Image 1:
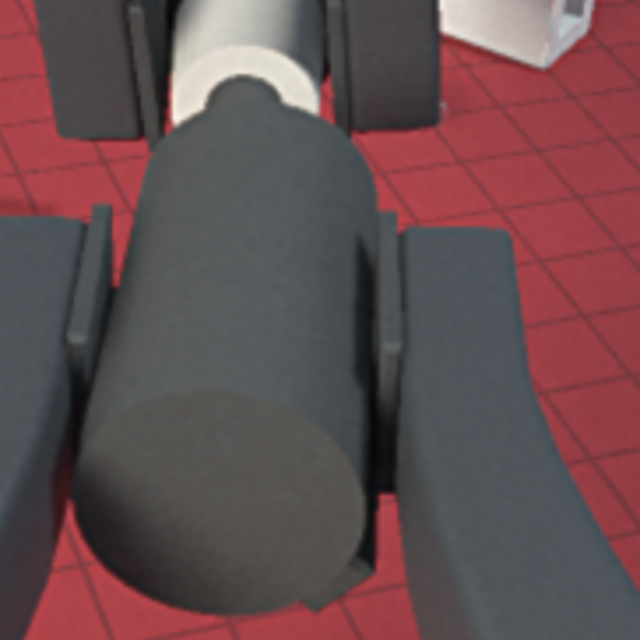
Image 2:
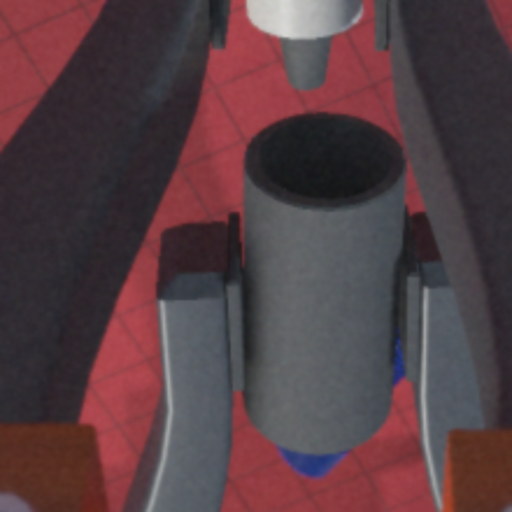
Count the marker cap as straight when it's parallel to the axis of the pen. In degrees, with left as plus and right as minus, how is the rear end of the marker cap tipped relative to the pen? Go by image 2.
+2°
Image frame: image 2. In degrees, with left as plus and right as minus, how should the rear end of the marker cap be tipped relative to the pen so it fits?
-2°
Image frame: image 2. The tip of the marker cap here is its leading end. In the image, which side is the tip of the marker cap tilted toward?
Right
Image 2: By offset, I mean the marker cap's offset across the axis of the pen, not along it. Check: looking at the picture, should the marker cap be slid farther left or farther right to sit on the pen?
Farther left
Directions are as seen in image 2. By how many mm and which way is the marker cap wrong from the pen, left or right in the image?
1.9 mm right
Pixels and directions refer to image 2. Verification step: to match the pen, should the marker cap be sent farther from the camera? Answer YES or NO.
YES
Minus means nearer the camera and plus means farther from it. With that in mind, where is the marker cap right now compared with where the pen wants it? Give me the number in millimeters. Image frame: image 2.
-2.2 mm
